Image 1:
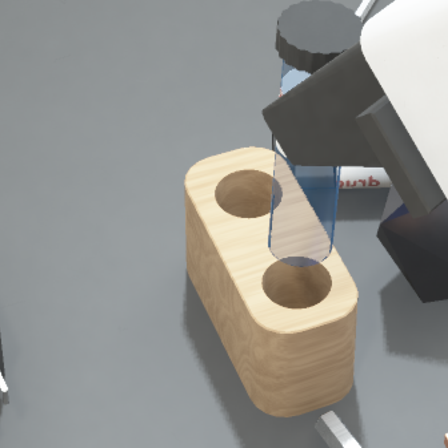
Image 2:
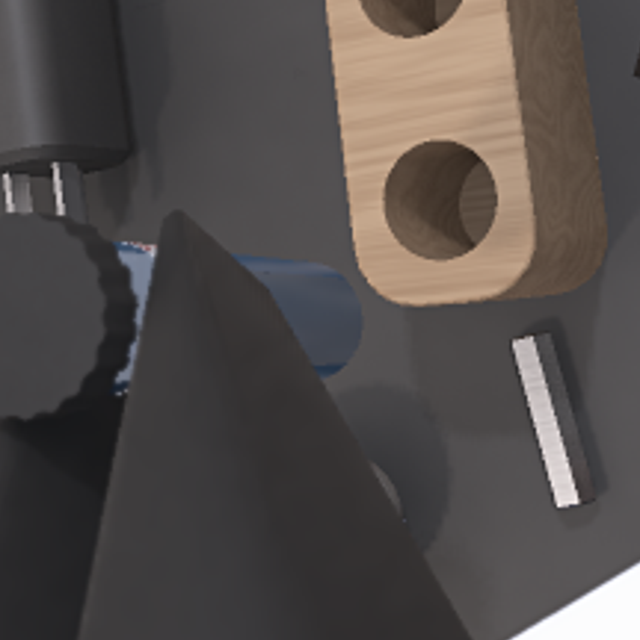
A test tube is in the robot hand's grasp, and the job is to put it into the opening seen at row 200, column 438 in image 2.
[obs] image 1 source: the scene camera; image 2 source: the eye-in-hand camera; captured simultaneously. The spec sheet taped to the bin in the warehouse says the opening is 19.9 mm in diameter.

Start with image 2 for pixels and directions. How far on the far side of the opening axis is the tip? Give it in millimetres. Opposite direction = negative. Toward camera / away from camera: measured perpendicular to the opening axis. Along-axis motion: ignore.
5.2
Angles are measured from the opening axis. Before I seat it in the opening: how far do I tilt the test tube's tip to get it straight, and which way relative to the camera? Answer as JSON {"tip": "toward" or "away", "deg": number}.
{"tip": "toward", "deg": 4}
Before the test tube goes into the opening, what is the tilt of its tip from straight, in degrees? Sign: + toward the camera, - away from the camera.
-4°
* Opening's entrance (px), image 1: [296, 282]
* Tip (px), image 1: [299, 246]
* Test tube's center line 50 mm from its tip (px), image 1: [313, 103]
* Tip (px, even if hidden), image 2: [309, 321]
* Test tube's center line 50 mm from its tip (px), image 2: [136, 317]
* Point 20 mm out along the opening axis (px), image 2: [386, 196]
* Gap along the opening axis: 36.2 mm
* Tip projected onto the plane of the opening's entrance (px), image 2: [411, 312]
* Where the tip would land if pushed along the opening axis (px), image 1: [297, 334]
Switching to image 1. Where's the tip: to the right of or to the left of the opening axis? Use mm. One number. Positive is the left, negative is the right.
-0.6
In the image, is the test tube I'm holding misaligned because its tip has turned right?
No
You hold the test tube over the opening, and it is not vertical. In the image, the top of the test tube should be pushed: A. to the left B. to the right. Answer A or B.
A
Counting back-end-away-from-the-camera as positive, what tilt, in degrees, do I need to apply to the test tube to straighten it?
-4 degrees
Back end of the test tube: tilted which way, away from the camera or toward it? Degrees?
Away from the camera, 4°
